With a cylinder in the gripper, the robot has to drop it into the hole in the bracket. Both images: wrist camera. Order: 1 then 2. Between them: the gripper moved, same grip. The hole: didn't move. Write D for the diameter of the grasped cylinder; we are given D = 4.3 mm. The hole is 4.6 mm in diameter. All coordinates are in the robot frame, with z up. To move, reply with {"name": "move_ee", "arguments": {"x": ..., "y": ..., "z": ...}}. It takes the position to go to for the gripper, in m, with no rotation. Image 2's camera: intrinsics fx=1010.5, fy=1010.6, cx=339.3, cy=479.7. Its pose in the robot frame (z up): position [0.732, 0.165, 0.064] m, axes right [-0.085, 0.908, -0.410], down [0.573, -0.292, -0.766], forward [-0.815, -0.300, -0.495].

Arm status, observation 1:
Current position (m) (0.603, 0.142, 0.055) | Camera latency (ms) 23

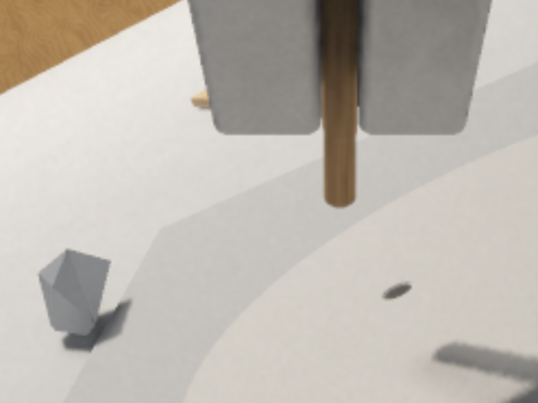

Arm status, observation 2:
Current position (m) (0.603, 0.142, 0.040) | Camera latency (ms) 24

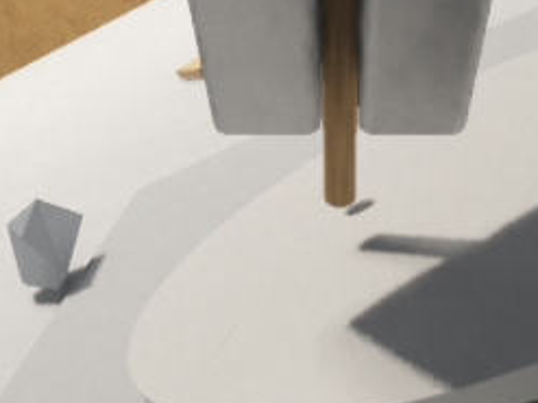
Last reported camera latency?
24 ms
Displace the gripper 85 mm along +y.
{"name": "move_ee", "arguments": {"x": 0.603, "y": 0.227, "z": 0.040}}
